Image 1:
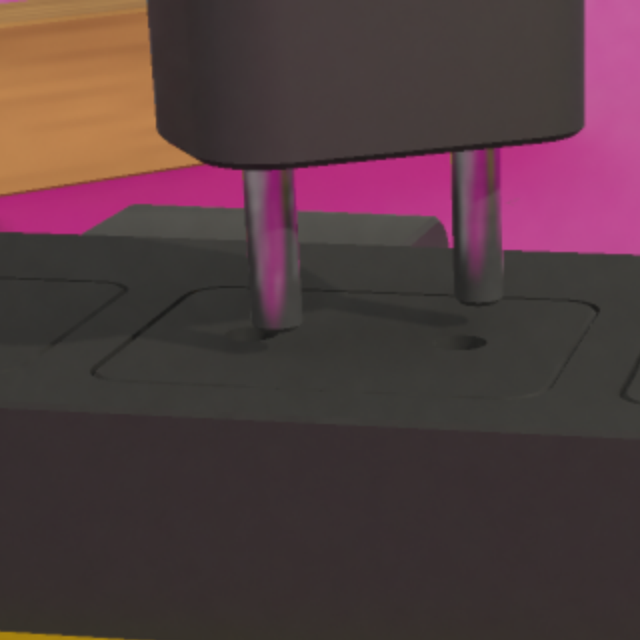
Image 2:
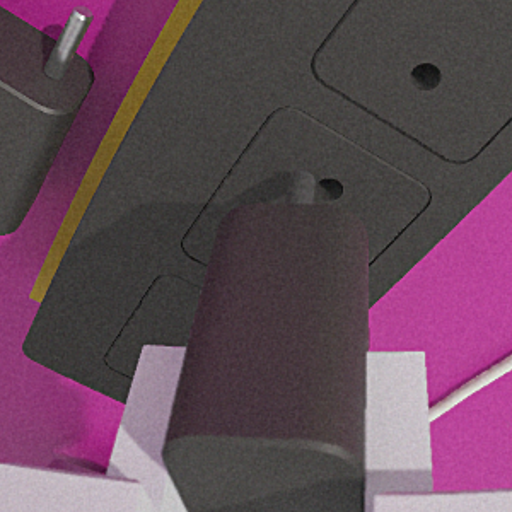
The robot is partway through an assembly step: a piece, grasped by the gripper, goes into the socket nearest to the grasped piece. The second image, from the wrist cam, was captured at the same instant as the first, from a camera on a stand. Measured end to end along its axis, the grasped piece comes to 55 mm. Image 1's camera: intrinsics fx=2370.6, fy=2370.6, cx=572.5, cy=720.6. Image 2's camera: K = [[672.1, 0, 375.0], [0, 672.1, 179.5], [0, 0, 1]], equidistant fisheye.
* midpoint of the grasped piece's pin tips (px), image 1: (380, 314)
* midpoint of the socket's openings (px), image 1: (355, 338)
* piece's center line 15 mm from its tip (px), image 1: (372, 142)
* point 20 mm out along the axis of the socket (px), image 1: (344, 108)
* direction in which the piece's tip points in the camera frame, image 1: [0.01, 0.91, 0.42]
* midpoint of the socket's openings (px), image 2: (299, 224)
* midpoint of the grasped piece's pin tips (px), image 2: (306, 224)
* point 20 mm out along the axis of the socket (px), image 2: (289, 306)
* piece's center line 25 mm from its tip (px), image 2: (292, 333)
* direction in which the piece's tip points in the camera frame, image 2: [0.00, -0.59, 0.81]
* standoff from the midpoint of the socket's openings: 2 mm
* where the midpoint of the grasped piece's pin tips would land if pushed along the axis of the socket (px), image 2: (307, 215)
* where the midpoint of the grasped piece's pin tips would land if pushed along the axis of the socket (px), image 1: (381, 339)
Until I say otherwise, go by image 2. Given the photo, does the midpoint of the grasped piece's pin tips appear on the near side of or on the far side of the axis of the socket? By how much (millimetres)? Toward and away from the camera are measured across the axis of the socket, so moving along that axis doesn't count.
near side, 2 mm
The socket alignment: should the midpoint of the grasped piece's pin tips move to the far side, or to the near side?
far side
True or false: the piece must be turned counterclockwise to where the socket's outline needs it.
False
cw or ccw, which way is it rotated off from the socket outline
ccw
